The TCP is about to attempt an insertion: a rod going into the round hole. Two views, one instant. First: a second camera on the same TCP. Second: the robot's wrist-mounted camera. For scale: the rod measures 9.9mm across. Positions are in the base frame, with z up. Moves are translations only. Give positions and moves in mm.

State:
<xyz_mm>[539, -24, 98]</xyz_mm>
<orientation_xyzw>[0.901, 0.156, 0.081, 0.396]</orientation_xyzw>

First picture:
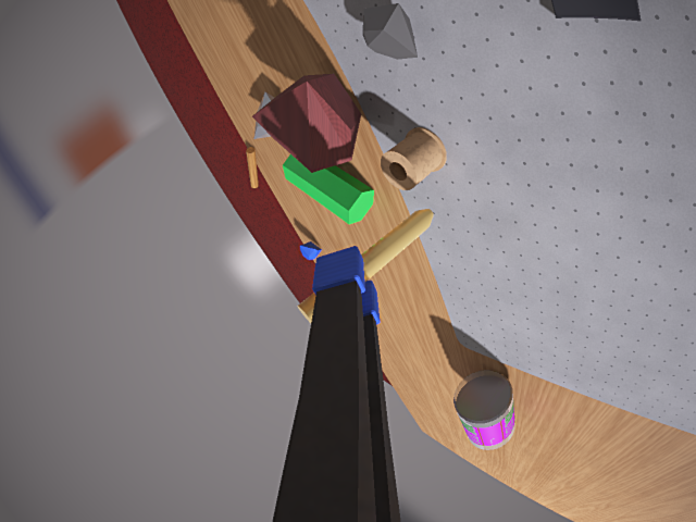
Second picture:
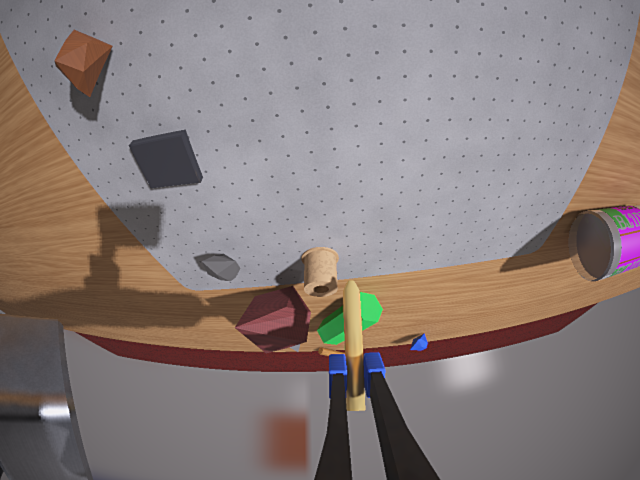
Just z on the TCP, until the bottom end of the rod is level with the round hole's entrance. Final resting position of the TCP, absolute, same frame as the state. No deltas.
[539, -24, 93]
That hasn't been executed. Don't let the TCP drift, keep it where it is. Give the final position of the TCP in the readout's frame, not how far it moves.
[539, -24, 98]
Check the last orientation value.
[0.901, 0.156, 0.081, 0.396]
